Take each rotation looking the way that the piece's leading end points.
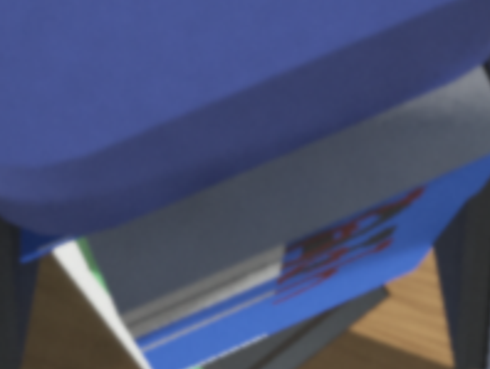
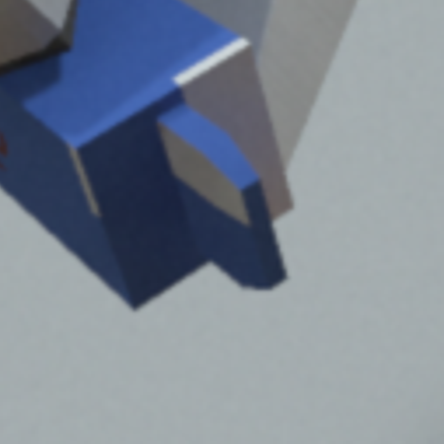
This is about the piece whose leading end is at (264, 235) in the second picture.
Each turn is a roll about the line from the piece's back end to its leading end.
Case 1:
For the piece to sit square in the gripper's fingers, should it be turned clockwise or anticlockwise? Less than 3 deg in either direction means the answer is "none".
clockwise
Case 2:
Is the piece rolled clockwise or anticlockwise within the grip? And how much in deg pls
24 deg anticlockwise
